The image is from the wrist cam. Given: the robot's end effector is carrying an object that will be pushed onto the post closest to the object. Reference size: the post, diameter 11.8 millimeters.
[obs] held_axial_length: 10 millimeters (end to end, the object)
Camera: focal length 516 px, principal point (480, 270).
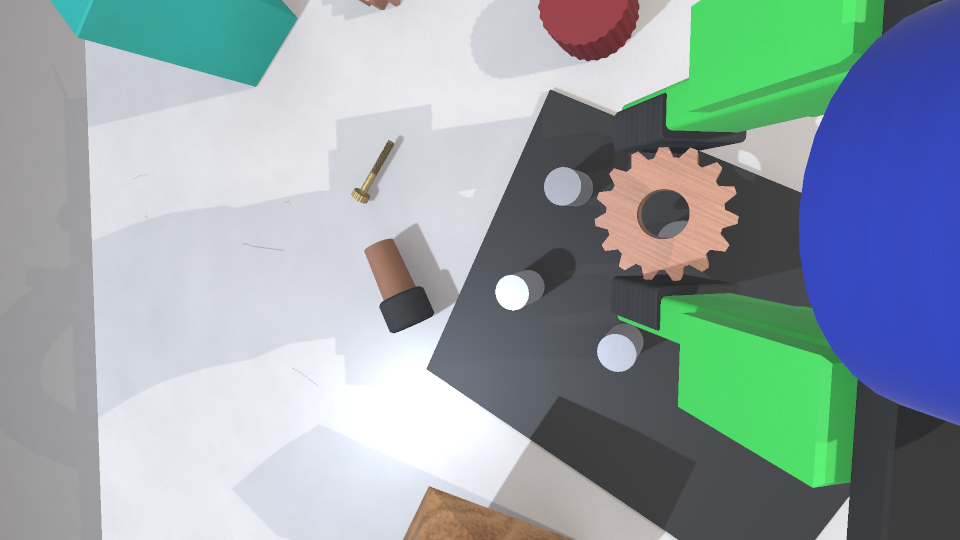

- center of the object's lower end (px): (666, 214)
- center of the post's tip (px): (678, 241)
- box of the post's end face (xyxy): [657, 221, 700, 262]
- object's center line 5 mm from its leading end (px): (664, 214)
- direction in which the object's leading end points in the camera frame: [0.42, -0.10, 0.90]
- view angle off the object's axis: 5°
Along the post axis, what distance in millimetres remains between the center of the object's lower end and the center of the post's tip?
Hard to tell when looking along the axis: about 0 to 8 mm. A look from the side would help.
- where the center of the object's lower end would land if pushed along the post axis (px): (667, 214)
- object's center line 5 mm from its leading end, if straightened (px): (664, 214)
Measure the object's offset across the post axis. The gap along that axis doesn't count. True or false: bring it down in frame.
True
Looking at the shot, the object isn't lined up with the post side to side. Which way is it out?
Left
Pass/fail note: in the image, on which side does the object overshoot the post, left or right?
Left
